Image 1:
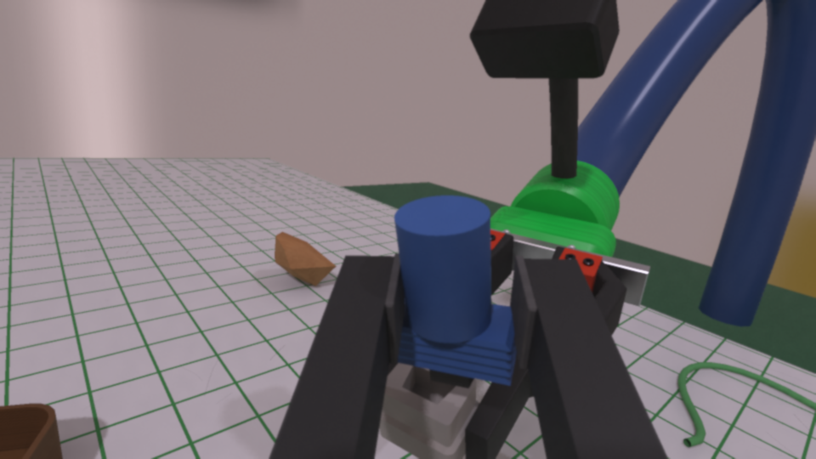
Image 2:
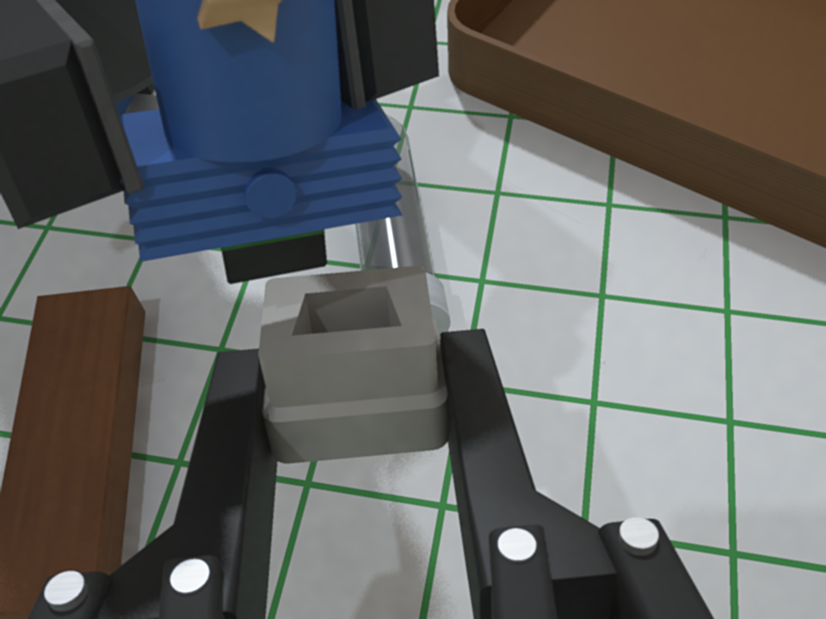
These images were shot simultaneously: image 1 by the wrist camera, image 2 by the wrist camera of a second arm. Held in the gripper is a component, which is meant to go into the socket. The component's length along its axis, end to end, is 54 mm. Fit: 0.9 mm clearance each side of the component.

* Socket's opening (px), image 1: (427, 384)
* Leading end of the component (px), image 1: (453, 374)
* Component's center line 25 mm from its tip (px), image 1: (448, 309)
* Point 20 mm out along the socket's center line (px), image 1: (424, 338)
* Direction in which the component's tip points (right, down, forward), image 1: [0.10, 0.88, 0.47]
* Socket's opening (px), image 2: (346, 309)
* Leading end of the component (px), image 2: (273, 260)
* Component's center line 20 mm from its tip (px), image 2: (256, 140)
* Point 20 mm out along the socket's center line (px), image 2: (331, 202)
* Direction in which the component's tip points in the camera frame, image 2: [0.00, 0.77, 0.64]
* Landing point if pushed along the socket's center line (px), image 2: (284, 313)
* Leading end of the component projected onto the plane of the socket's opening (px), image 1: (453, 398)
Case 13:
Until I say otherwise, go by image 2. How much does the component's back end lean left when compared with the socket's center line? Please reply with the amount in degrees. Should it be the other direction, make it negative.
-3
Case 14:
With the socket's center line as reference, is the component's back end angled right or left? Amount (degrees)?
3 deg right
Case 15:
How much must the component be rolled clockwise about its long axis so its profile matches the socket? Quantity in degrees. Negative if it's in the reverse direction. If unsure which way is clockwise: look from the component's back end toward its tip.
+13
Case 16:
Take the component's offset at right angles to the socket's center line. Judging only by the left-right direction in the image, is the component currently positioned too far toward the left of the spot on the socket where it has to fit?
Yes
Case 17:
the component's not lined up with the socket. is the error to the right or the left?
to the left
